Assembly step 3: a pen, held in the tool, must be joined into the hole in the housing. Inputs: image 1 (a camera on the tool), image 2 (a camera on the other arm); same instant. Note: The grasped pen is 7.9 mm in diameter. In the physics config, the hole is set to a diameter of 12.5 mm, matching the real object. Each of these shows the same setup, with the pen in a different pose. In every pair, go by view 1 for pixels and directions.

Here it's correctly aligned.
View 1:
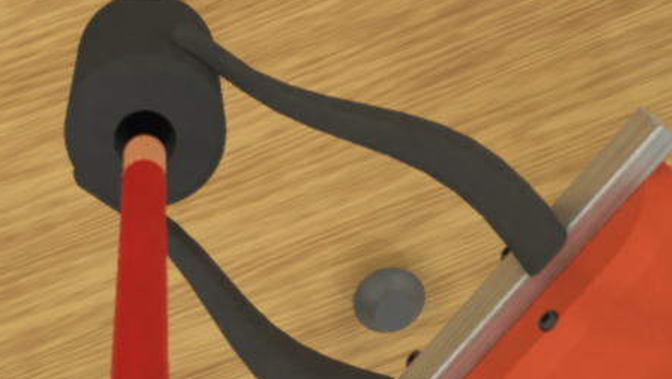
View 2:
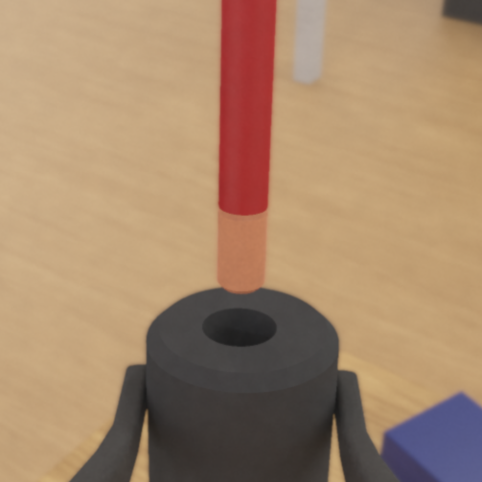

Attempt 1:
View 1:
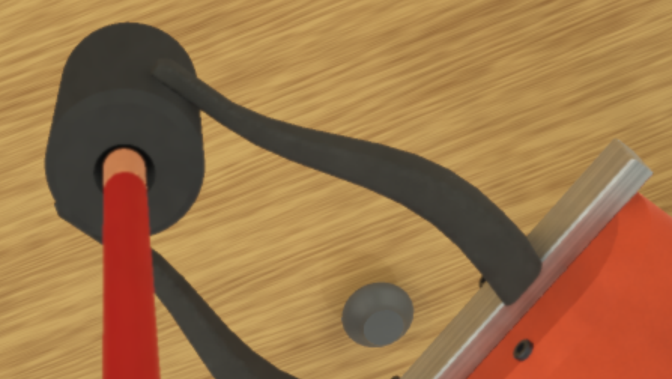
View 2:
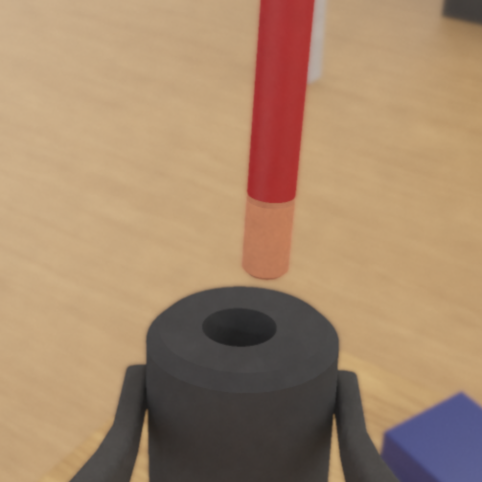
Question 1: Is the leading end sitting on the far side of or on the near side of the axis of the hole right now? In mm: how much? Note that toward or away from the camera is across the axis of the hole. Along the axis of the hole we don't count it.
4.7 mm to the near side
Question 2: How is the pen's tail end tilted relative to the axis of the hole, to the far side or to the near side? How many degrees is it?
1° to the near side
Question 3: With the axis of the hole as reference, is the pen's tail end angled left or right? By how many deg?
2° right
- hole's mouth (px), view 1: (124, 173)
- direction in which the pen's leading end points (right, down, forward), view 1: [-0.03, -0.38, 0.93]
